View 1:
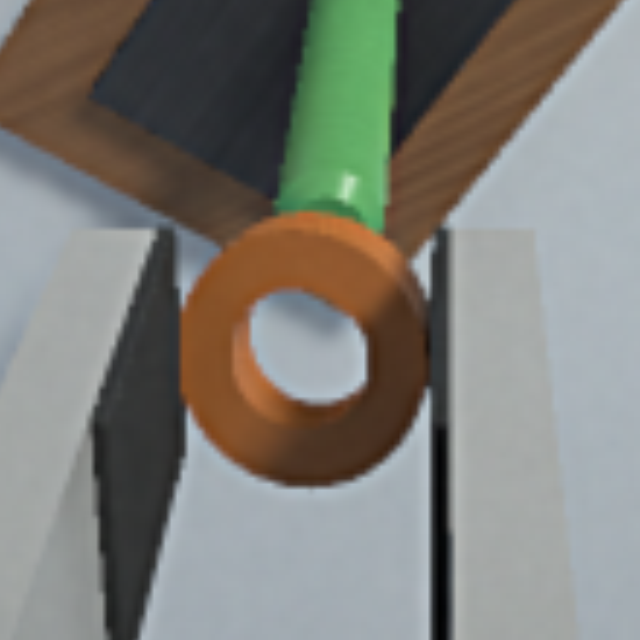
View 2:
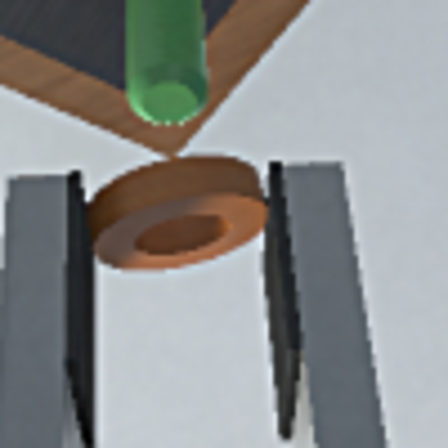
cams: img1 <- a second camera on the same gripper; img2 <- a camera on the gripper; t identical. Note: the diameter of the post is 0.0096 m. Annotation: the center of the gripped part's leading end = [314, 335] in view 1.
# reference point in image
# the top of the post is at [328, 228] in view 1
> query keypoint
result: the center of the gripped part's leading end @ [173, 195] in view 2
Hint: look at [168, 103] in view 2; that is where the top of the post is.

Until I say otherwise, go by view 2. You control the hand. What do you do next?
Swing the gripped part's rear end 9° to the left and 20° nearer to the camera, pivoting on its leading end. Move the gripped part 0.07 cm nearer to the camera. Then slide it straight on.
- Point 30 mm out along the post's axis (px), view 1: [297, 502]
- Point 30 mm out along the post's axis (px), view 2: [177, 303]
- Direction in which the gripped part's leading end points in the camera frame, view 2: [-0.21, -0.90, 0.38]
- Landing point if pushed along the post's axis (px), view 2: [169, 108]
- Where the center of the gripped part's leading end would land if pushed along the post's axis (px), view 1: [328, 221]
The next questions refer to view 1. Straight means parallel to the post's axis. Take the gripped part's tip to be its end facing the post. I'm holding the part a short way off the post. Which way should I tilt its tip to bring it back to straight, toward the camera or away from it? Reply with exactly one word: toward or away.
toward
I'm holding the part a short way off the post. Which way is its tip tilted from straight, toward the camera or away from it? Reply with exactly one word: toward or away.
away
